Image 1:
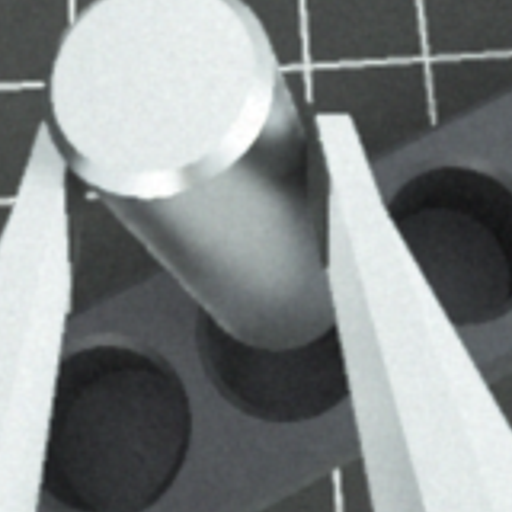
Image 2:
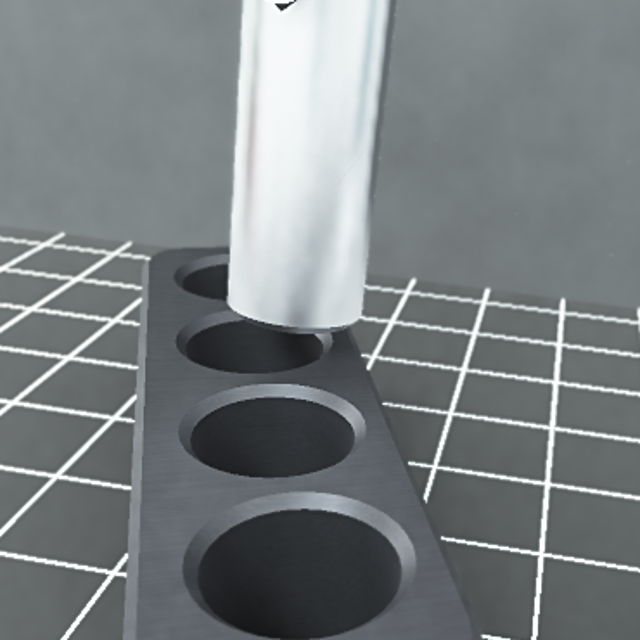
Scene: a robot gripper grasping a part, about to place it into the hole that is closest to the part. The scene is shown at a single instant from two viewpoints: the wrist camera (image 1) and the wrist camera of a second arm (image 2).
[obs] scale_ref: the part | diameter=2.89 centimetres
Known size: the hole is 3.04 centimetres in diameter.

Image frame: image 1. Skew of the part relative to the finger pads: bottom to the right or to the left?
Right
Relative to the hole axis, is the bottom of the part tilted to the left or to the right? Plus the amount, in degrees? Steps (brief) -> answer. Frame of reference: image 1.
Bottom at (279, 275)
50 mm back along its center line: (228, 195)
If it were straight, that would be at (267, 207)
The difference has a component of 39.2 px to the left
At about 6.49 px/mm, that's 39.2 / 6.49 = 6.0 mm
Its tail end leans asin(6.0 / 50) = 7° that way, so its bottom points to the right
So: Right, 7 degrees
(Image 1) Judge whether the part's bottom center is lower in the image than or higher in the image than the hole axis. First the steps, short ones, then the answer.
Bottom at (279, 275), hole at (283, 329)
Gap along the axis ≈ 7.1 mm
Pushed straight in, it lands at (280, 282)
Its miss has a component of 47.0 px toward the top of the picture
Scale that way ≈ 5.18 px/mm
Offset = 47.0 / 5.18 = 9.1 mm
So: Higher
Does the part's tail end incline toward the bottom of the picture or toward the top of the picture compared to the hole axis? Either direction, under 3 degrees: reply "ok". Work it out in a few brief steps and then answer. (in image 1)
Bottom at (279, 275)
50 mm back along its center line: (228, 195)
If it were straight, that would be at (267, 207)
The difference has a component of 13.6 px toward the top of the picture
At about 6.35 px/mm, that's 13.6 / 6.35 = 2.1 mm
Its tail end leans asin(2.1 / 50) = 2° that way, so its bottom points toward the bottom of the picture
So: ok
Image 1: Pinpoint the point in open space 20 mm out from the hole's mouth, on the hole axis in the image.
(279, 311)
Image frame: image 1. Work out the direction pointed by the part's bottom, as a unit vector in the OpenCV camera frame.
[0.18, 0.44, 0.88]
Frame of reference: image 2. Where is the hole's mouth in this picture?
(255, 338)
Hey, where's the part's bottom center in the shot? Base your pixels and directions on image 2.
(294, 314)
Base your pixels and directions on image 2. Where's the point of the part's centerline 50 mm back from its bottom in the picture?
(315, 71)
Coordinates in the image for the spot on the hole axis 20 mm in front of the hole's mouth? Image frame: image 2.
(253, 253)
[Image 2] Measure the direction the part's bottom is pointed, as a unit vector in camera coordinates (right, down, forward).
[-0.14, 0.91, 0.39]
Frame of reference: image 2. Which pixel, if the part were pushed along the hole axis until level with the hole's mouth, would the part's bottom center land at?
(294, 344)
